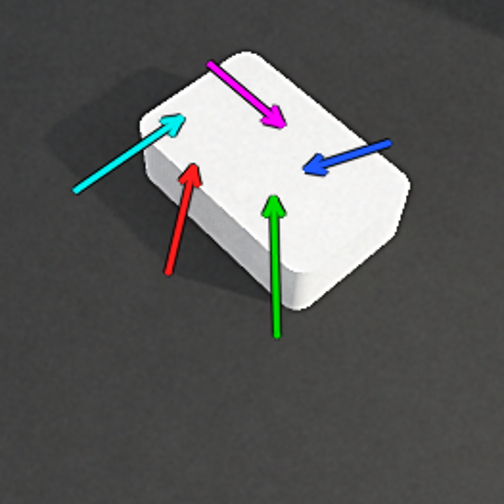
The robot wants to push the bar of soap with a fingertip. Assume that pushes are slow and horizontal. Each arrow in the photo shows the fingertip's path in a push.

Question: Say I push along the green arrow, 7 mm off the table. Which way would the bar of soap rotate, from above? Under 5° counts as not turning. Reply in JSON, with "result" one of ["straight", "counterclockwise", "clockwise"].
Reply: {"result": "counterclockwise"}
